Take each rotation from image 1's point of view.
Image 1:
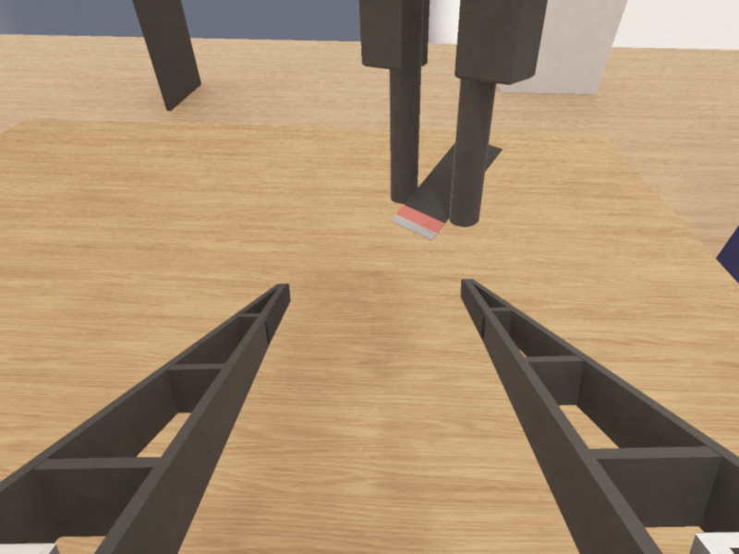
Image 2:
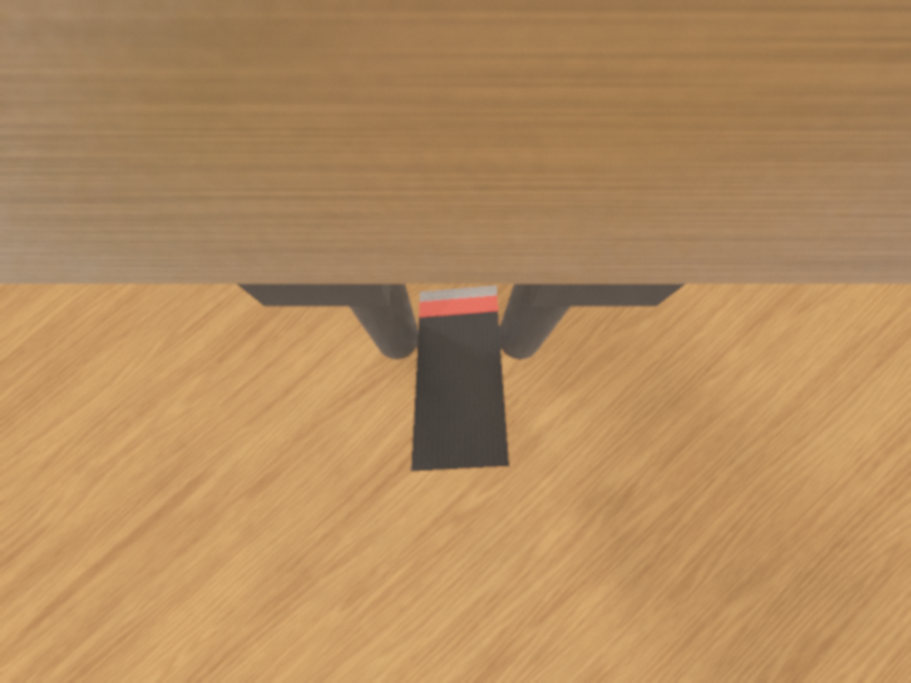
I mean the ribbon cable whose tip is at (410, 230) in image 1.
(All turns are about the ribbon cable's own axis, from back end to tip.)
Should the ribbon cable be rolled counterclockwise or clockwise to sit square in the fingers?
Counterclockwise
